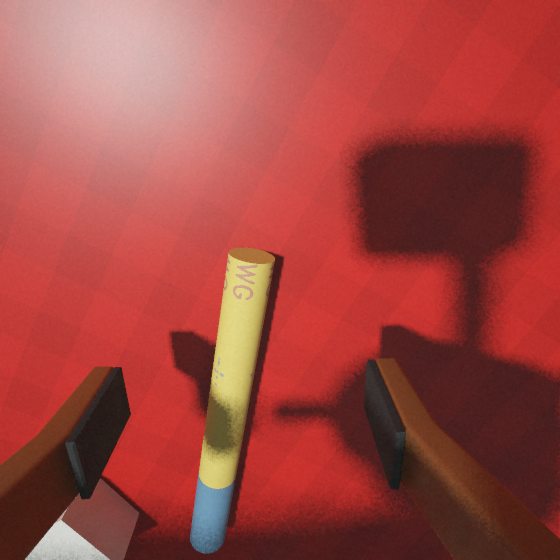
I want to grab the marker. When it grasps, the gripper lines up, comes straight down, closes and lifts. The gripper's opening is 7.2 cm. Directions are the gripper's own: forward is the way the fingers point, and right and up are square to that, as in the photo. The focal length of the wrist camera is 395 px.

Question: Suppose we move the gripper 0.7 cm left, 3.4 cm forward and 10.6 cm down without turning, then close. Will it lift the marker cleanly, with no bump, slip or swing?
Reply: Yes
